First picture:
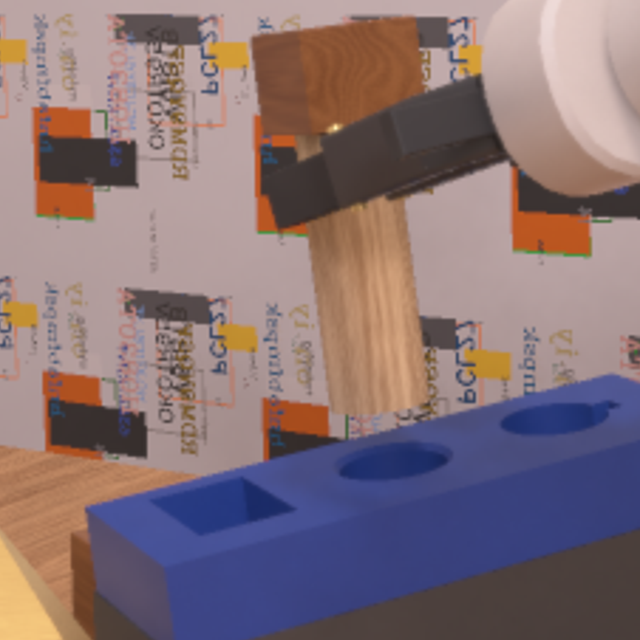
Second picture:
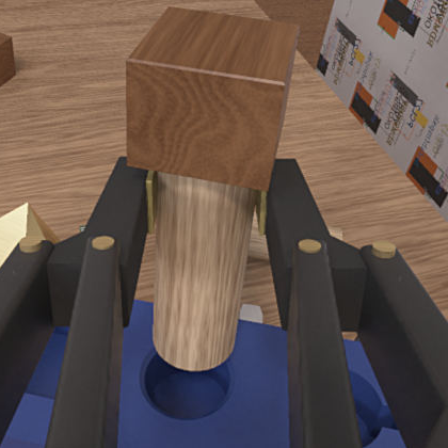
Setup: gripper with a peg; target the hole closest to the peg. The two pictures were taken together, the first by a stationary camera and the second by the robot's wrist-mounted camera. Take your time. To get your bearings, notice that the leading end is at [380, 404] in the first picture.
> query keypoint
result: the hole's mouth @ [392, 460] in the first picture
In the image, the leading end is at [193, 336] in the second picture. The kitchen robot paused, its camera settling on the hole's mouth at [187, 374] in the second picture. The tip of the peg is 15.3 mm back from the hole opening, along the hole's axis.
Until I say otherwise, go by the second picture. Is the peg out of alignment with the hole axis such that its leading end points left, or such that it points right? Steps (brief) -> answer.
Leading end at [193, 336]
50 mm back along its center line: [203, 229]
If it were straight, that would be at [193, 237]
The difference has a component of 10.3 px right
At about 3.31 px/mm, that's 10.3 / 3.31 = 3.1 mm
Its back end leans asin(3.1 / 50) = 4° that way, so its leading end points left
Final answer: left

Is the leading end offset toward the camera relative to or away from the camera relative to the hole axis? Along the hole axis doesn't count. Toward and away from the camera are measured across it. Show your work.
The second picture: leading end at [193, 336], hole at [187, 374]
The first picture: leading end at [380, 404], hole at [392, 460]
Let g be the gap along the axis, d the offset away from the second picture's camera, and s the offset to the right in the second picture
s ≈ 2.6 mm
In the second picture it looks 12.9 mm out along the axis: 0.53 g + 0.85 d - 0.01 s = 12.9
In the first picture it looks 16.4 mm out along the axis: 0.96 g + 0.23 d + 0.18 s = 16.4
Solving: g = 15.2 mm, d = 5.7 mm
Final answer: away

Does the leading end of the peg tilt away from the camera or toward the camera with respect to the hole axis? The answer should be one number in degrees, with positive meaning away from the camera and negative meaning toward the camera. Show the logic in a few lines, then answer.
If it were straight, the peg would be seen about 35° from end-on
It's seen about 40° from end-on
Its back end leans 40 - 35 = 5° away from the camera, so its leading end points toward the camera
Final answer: -5

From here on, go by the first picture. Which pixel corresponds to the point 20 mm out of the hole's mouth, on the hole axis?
[384, 393]

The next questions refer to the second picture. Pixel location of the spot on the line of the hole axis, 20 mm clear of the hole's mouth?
[186, 342]

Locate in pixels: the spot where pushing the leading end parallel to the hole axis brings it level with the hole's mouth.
[194, 360]

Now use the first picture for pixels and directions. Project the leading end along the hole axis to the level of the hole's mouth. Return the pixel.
[386, 455]
